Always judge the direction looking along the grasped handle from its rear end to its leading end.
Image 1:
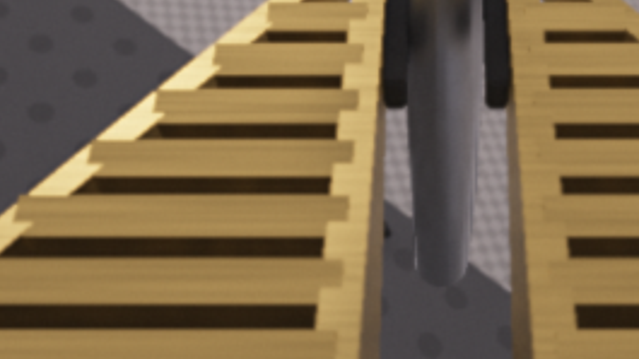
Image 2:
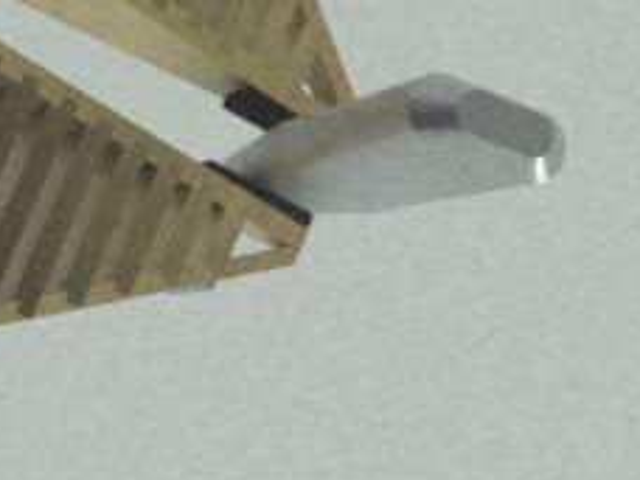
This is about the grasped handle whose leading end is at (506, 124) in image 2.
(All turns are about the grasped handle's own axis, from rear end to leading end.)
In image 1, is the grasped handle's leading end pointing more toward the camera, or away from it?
Away
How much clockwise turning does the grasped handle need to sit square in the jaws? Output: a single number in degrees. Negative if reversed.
-8
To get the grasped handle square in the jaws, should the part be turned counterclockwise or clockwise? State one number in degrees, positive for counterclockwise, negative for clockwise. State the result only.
8
